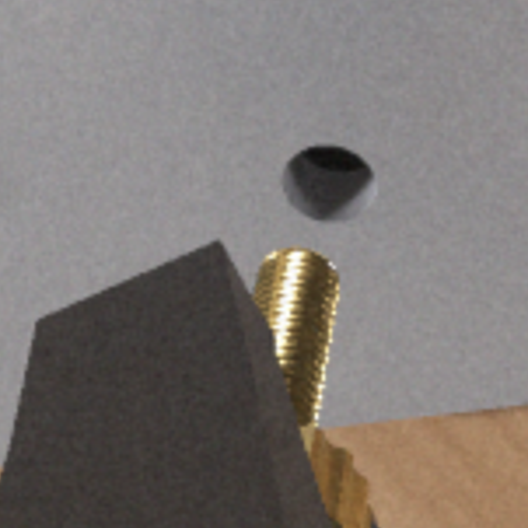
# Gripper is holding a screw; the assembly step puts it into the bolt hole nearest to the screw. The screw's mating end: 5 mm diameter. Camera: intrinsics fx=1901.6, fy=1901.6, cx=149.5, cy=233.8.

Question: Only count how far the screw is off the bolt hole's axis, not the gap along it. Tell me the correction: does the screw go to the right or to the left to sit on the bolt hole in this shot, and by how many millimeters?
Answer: To the right, 0.7 millimeters
